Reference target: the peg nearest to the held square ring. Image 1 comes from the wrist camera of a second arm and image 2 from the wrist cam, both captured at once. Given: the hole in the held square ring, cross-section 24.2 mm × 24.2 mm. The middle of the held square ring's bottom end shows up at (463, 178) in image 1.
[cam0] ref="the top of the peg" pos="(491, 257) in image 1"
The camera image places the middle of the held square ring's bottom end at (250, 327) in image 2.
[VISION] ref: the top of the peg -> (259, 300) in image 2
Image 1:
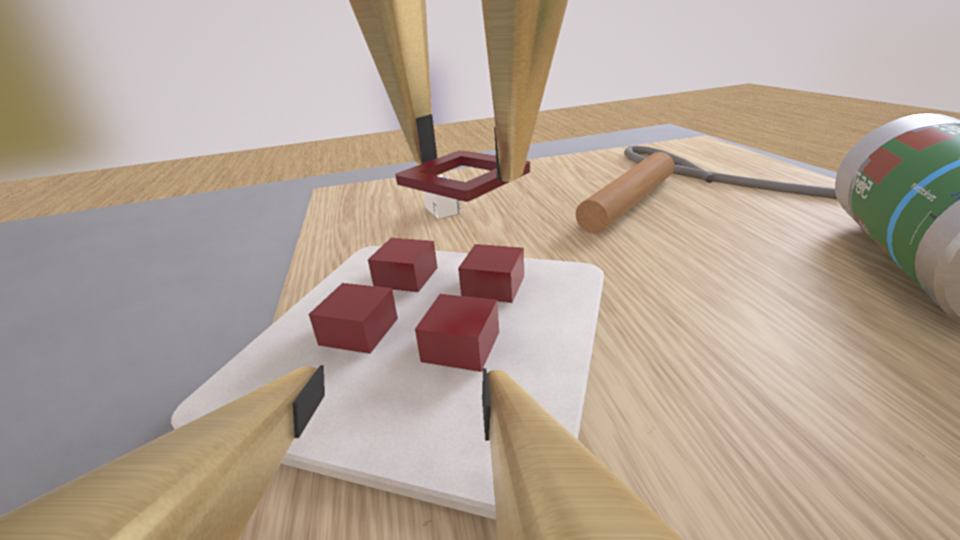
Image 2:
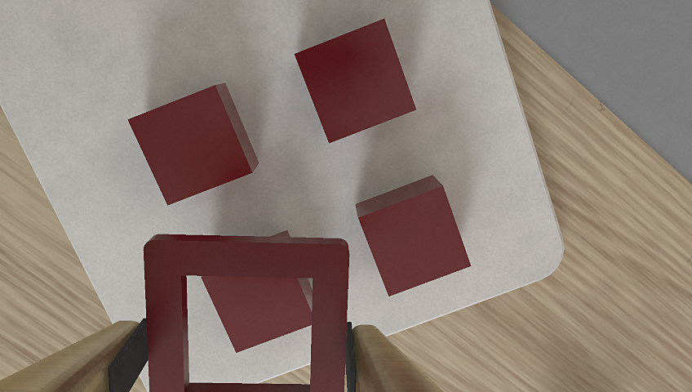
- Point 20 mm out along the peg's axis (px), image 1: (488, 214)
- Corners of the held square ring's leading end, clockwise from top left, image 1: (394, 184), (461, 159), (532, 171), (467, 203)
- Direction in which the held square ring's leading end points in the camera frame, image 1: [0.07, 0.87, 0.49]
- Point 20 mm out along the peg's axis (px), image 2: (249, 334)
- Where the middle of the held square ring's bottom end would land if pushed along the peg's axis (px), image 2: (268, 262)
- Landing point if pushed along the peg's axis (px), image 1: (472, 265)
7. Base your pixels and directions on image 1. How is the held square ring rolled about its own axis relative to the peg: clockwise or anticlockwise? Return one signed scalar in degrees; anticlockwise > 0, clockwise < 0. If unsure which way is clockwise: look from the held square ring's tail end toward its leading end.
-23
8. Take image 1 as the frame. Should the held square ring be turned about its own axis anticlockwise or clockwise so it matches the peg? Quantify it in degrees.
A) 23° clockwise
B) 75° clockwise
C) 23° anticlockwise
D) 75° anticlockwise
C
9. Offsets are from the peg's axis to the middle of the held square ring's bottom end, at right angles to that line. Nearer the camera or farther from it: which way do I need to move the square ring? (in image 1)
Farther from it.
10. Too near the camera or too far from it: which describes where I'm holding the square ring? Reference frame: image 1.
Too near the camera.
